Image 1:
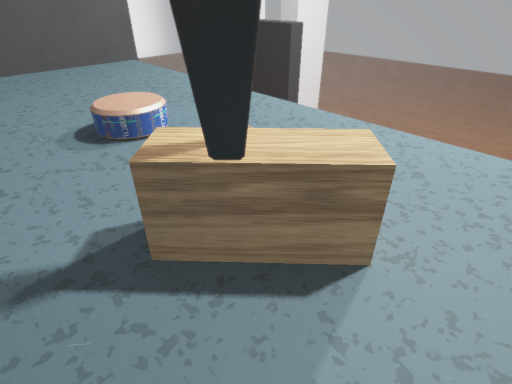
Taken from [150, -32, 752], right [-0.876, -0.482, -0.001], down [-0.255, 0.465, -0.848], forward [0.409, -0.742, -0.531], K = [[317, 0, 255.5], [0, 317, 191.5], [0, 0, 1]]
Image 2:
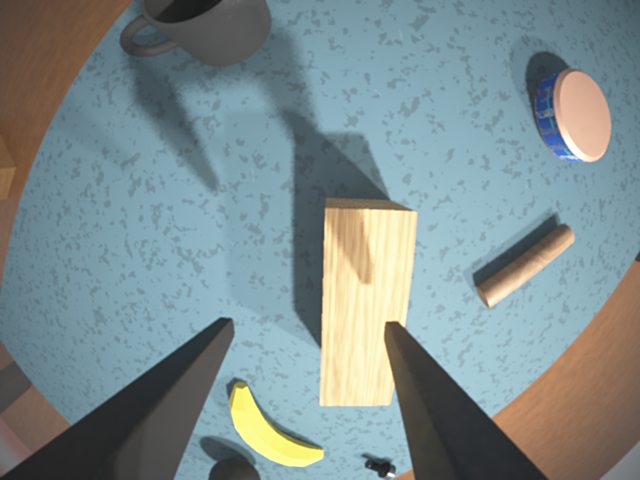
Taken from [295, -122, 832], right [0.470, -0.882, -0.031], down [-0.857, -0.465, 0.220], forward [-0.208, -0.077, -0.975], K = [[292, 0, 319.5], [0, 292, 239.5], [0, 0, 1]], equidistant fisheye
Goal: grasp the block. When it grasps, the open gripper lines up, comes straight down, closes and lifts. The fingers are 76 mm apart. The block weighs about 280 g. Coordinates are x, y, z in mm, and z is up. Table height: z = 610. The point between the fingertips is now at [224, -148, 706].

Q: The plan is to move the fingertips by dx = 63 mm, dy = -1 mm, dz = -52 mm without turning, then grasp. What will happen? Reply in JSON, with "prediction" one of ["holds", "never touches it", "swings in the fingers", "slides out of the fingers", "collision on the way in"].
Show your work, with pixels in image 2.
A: Open fingertips: [300, 206] and [421, 207]
Their height above the table: 44 mm
Way in: clear.
The fingers overlap it by 26 mm from their tips.
Width at the pads: 49 mm
Once gripped, the pads press on it head-on.
Weight: about 280 g
Center of mass: [358, 300], 67 mm horizontally from the middle of where it's gripped
The pads can hold that.
Answer: {"prediction": "holds"}
